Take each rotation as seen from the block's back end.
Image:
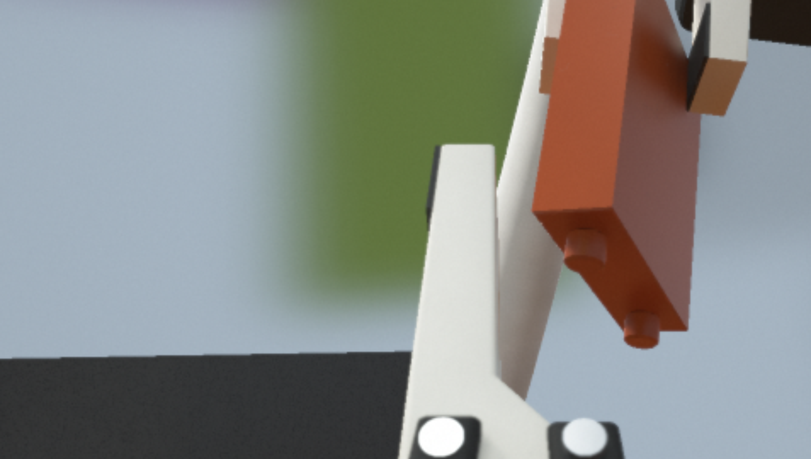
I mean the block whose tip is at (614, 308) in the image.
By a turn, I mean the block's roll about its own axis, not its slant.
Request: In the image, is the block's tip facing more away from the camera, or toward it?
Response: Toward

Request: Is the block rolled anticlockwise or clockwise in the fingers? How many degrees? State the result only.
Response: Clockwise, 24.2°
